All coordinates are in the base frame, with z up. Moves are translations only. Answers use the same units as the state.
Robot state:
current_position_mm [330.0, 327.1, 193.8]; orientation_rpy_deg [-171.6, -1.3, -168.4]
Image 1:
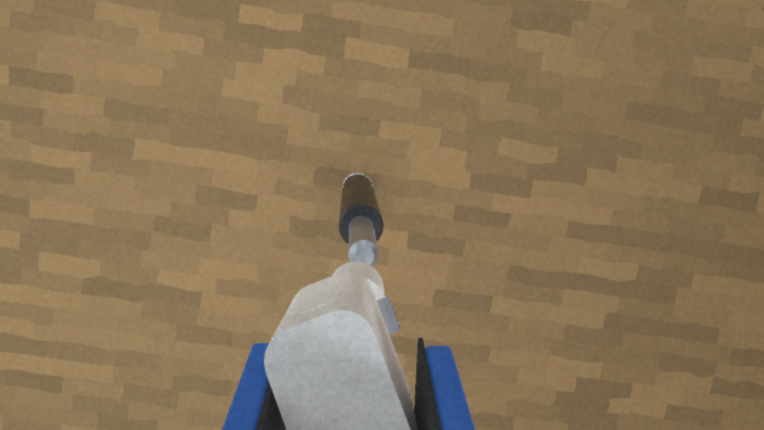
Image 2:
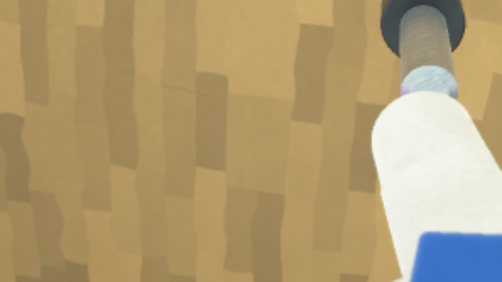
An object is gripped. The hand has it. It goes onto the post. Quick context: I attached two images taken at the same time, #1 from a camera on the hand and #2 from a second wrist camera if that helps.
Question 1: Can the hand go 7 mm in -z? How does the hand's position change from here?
[0.0, 0.0, -7.0]
